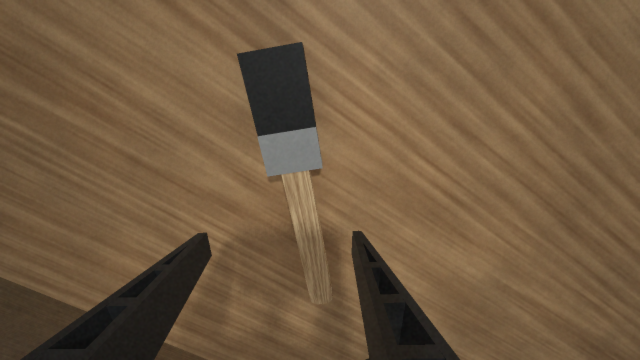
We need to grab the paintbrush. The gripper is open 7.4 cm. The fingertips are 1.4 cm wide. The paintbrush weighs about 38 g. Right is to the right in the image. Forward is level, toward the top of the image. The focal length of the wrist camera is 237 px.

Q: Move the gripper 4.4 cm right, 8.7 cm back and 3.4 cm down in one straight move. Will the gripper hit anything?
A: No.
